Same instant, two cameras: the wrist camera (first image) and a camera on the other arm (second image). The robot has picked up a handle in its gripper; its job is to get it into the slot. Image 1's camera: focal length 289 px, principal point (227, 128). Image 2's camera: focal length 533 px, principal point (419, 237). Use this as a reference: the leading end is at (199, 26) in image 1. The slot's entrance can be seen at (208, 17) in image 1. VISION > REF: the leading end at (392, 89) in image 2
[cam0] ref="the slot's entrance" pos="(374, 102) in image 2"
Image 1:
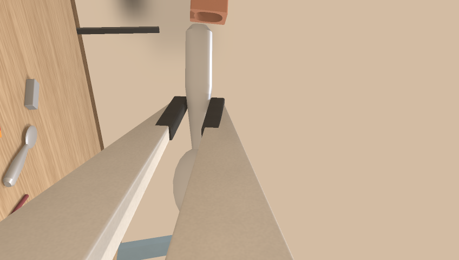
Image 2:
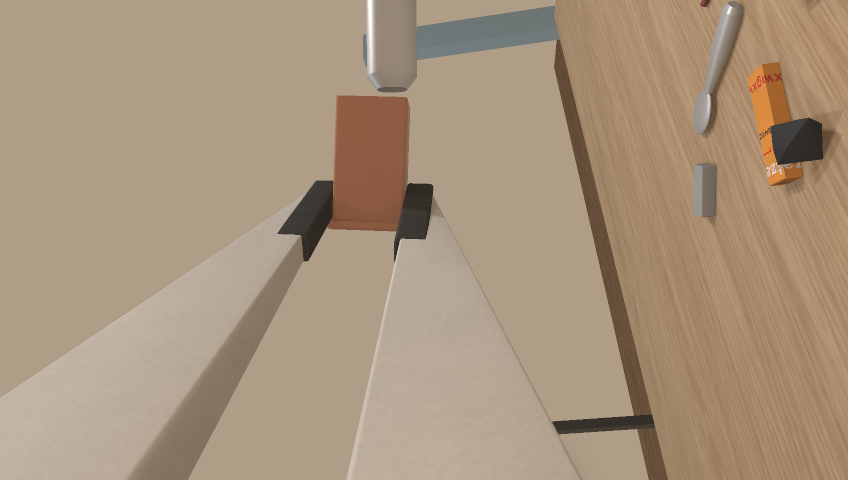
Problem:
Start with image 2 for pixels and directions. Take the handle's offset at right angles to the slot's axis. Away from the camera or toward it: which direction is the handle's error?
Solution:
Away from the camera.
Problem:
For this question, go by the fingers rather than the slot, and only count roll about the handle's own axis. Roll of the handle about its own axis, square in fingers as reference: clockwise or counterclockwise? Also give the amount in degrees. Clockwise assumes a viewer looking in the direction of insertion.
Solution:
clockwise, 10°
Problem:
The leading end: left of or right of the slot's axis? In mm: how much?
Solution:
right, 5.2 mm
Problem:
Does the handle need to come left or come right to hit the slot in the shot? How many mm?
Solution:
Left, 5.2 mm
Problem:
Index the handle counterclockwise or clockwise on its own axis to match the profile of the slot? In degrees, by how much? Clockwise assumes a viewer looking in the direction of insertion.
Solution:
0°
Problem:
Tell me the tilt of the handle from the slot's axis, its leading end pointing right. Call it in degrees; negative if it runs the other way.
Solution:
3
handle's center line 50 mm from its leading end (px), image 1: (198, 110)
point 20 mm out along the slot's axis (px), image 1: (206, 50)
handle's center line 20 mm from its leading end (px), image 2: (391, 24)
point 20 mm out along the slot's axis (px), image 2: (376, 37)
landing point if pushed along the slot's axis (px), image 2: (391, 105)
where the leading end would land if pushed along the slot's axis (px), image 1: (199, 18)
